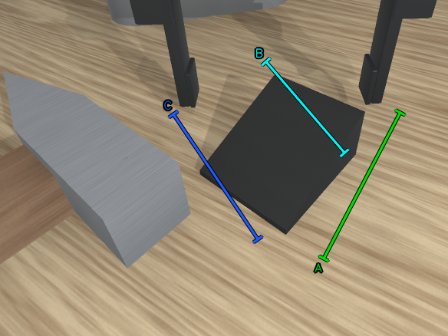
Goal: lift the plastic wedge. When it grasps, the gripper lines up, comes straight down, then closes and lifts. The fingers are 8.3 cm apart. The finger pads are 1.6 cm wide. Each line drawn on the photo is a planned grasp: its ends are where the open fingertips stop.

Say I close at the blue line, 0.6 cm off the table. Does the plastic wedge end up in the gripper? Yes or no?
No
